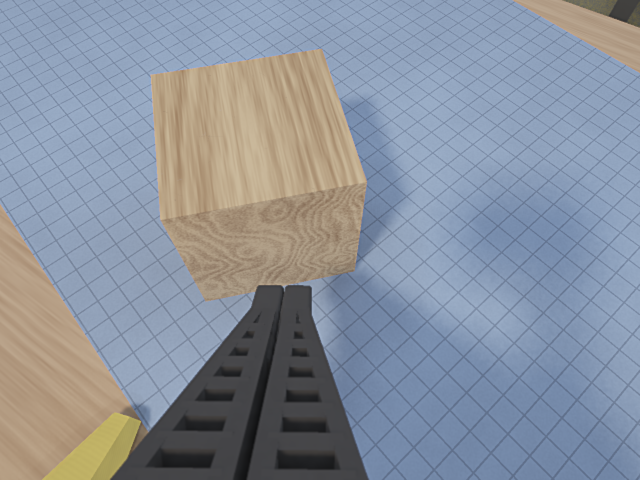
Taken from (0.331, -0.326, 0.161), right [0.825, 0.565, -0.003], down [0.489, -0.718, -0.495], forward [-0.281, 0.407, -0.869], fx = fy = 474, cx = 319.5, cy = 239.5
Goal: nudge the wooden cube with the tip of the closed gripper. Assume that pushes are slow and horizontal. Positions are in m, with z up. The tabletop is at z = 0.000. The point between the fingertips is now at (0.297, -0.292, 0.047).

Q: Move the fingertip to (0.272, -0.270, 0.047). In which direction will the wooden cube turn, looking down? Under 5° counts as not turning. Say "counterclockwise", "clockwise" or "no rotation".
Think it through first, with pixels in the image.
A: The push goes from (284, 302) to (263, 197).
In the image, it goes mostly up.
The center of mass is at (261, 181). Projected to the push's height, it's at (254, 145).
The push's line passes through the center of mass.
Pushing up, through the center of mass, slides it with almost no turn.
Answer: no rotation

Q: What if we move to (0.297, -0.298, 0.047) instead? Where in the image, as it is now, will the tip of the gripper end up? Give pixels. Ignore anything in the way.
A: (271, 319)

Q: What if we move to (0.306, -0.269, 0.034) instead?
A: (358, 272)

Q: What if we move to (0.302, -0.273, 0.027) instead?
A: (338, 285)
